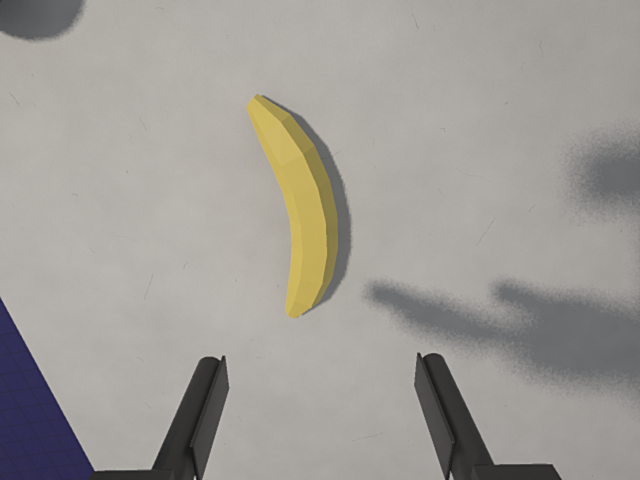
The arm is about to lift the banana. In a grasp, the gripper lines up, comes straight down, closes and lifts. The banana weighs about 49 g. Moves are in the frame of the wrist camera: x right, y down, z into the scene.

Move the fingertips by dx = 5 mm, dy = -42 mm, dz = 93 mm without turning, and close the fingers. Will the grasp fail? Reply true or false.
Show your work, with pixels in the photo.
Open fingertips: (272, 249) and (384, 248)
Their height above the table: 9 mm
Way in: clear.
The fingers overlap it by 15 mm from their tips.
Width at the pads: 28 mm
Once gripped, the pads press on it about 5° from head-on.
Weight: about 49 g
Center of mass: (303, 218), 20 mm horizontally from the middle of where it's gripped
The pads can hold that.
Answer: false
